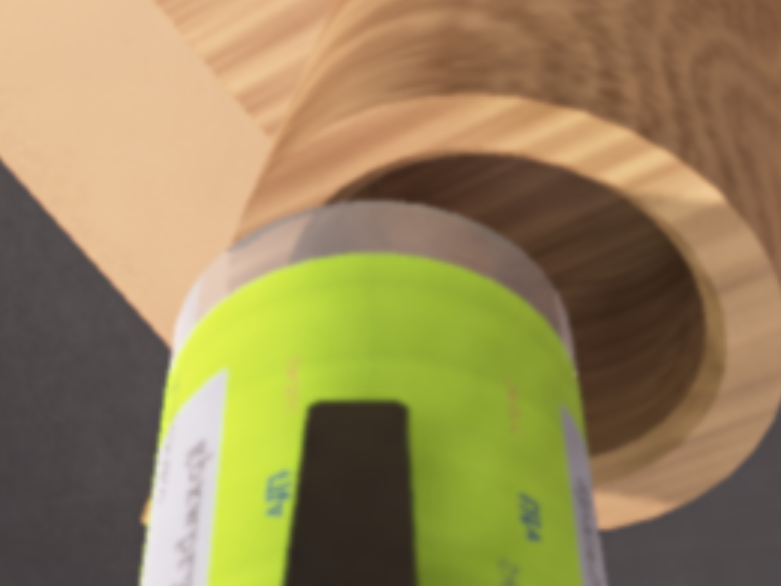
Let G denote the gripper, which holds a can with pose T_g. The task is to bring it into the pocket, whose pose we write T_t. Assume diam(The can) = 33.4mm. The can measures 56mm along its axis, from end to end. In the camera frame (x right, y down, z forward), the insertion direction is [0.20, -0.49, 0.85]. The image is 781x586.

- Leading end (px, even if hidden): [373, 340]
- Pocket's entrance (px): [500, 330]
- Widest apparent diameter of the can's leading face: 345 px
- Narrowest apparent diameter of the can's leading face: 257 px
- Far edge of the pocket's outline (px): [460, 467]
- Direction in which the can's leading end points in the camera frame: [-0.01, -0.51, 0.86]
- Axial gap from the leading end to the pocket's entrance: 3.2 mm
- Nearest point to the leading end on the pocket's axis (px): [494, 356]
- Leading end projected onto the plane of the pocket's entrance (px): [380, 315]
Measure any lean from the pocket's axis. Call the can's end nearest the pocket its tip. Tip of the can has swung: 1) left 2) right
1
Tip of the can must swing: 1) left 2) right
2
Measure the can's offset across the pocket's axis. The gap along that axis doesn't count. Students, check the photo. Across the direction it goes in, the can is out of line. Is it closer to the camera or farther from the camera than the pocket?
Farther
